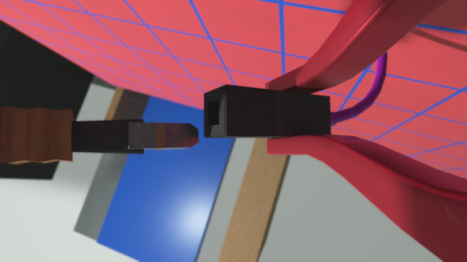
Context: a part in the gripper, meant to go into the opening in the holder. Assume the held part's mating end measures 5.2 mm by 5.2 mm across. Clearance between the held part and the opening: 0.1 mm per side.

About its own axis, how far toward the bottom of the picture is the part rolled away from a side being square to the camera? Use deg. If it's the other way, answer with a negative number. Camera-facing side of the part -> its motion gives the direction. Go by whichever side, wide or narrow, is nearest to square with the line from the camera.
-6
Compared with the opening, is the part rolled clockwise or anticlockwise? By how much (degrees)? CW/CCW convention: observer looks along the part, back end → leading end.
anticlockwise, 4°
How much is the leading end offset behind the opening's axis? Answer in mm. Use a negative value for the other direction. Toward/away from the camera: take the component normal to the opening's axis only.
5.3
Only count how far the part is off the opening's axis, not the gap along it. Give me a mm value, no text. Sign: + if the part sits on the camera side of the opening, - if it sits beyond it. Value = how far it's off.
-5.3
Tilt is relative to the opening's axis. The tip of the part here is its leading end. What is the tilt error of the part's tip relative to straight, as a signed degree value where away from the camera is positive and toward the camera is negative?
-3°
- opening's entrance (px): [213, 112]
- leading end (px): [196, 136]
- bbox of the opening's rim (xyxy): [207, 98, 219, 126]
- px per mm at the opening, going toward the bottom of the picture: 4.7
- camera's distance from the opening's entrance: 5.9 cm
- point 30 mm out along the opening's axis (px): [40, 103]
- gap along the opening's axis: 1.5 mm
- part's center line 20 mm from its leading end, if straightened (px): [97, 136]
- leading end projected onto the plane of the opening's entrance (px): [202, 136]
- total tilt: 3°
